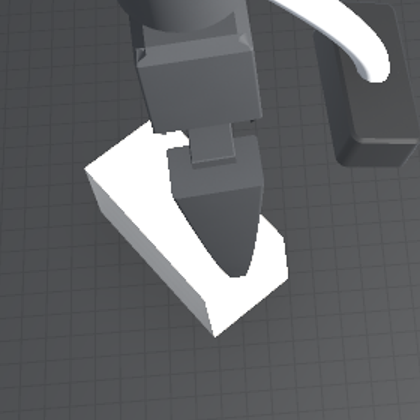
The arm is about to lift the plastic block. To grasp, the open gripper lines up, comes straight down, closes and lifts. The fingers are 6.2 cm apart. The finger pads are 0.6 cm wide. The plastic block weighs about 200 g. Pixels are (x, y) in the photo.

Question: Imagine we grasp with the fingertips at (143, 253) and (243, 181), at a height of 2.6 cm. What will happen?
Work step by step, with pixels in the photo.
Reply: Way in: clear.
The fingers overlap it by 2.3 cm from their tips.
Width at the pads: 4.8 cm
Once gripped, the pads press on it head-on.
Weight: about 200 g
Center of mass: (188, 224), 0.2 cm horizontally from the middle of where it's gripped
The pads can hold that.
Answer: It's held firmly, and lifts cleanly.
